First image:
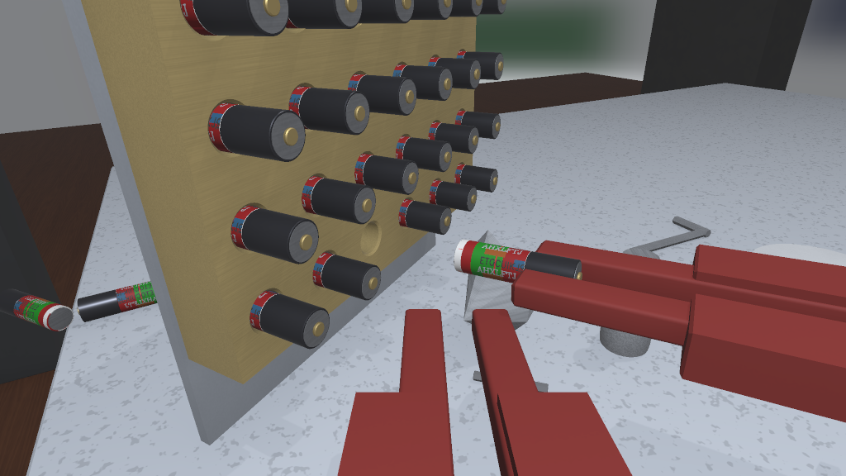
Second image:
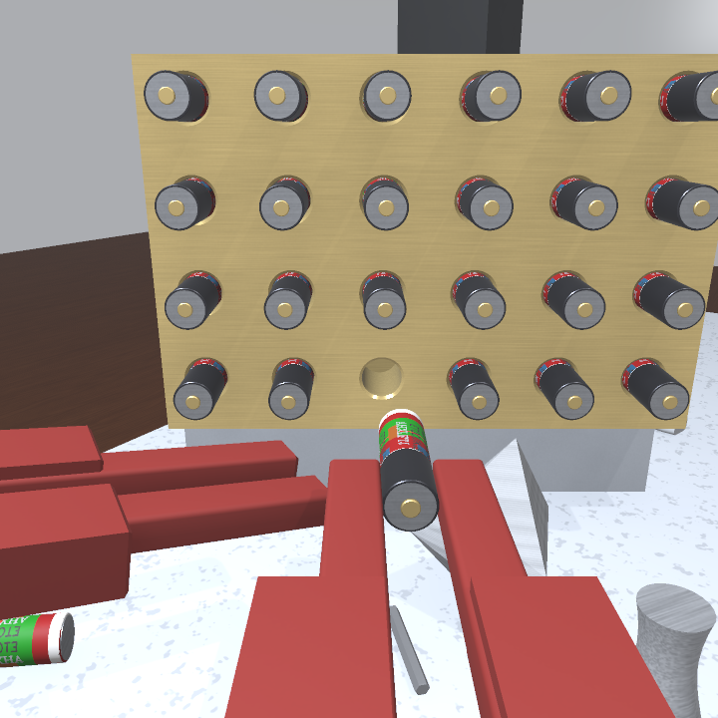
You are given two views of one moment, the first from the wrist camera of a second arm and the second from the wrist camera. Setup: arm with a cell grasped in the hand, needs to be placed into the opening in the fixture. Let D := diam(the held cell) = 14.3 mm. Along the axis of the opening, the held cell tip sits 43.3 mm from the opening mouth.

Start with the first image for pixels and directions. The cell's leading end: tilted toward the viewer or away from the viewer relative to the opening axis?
Away
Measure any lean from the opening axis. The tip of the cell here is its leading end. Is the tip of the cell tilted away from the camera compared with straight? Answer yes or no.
yes
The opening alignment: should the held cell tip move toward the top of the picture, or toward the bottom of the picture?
Down
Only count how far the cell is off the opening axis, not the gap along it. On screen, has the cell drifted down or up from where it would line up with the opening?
Up
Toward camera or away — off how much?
4.5 mm away from the camera.
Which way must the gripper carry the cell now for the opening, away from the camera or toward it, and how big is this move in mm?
Toward the camera, 4.5 mm.
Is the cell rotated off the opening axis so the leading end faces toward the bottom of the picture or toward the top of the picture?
Down
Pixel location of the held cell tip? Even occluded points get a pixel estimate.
(460, 255)
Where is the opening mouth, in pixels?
(371, 238)
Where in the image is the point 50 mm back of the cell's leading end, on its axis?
(577, 278)
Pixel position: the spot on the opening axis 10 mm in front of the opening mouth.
(389, 242)
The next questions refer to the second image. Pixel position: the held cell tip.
(401, 429)
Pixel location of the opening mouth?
(381, 378)
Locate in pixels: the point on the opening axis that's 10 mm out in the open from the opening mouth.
(382, 388)
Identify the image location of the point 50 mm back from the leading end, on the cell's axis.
(410, 506)
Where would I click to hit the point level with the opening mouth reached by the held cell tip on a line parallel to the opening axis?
(394, 380)
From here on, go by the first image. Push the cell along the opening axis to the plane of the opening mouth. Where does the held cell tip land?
(377, 235)
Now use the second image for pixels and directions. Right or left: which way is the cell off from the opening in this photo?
It's off to the right.
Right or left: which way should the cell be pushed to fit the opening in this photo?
It should be pushed to the left.
